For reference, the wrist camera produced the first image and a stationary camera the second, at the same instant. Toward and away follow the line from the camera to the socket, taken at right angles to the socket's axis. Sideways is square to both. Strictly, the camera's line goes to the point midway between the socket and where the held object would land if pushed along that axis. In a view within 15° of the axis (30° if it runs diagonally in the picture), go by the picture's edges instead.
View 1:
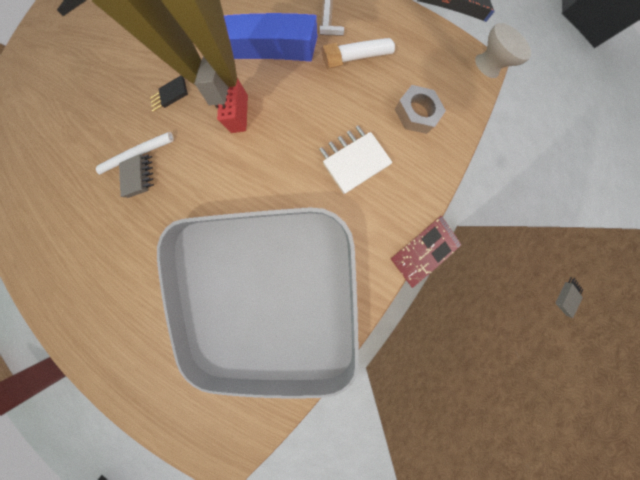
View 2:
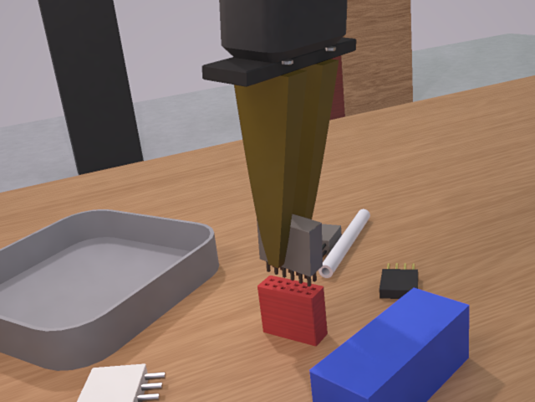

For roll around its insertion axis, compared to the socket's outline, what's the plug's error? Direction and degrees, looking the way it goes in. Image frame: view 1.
Clockwise 4°
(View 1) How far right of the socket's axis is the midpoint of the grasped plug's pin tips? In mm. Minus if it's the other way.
+1
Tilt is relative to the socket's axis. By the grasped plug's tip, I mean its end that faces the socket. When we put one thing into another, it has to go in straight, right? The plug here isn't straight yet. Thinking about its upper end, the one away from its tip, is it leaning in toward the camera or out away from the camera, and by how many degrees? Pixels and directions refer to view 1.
Out away from the camera, 3 degrees.
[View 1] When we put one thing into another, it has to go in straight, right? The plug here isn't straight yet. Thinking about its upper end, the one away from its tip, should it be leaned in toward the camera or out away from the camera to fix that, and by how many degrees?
In toward the camera, 3 degrees.
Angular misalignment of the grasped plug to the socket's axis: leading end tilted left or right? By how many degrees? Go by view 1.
left, 6 deg
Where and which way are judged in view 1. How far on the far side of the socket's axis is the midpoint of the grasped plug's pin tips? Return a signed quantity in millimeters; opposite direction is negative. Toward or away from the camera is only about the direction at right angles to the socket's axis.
+1
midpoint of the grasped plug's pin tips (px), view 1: x=224, y=91
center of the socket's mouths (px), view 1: x=227, y=97
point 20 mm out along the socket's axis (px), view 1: x=217, y=84
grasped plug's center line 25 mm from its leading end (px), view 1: x=213, y=70
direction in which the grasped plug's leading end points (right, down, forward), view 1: [-0.04, 0.05, 1.00]
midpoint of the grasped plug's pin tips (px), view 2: x=291, y=276
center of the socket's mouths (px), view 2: x=290, y=286
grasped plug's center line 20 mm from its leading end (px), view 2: x=289, y=242
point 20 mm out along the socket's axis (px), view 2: x=286, y=252
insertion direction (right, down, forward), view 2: [0.11, 0.93, 0.36]
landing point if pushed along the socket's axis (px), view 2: x=292, y=286
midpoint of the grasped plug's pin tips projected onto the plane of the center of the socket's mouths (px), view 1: x=227, y=96
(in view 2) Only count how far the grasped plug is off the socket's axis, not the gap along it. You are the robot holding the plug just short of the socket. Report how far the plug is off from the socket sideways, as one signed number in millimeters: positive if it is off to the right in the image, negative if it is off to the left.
+1 mm
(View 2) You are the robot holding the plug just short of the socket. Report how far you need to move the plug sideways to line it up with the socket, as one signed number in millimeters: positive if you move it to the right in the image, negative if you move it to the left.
-1 mm
